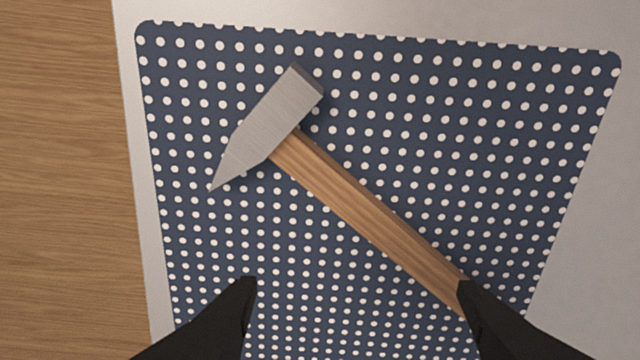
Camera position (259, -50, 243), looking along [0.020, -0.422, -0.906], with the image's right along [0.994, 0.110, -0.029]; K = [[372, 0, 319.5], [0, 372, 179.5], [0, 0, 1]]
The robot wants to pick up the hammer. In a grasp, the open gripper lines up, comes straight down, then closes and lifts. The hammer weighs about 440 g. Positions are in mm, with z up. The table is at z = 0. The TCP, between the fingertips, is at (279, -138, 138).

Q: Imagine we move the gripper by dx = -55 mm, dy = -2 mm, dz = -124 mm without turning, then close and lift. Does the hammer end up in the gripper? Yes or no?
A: No

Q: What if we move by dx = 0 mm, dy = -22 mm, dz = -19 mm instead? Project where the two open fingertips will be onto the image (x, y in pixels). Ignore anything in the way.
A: (263, 293) and (429, 296)

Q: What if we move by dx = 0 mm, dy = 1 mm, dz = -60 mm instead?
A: (278, 201) and (421, 203)
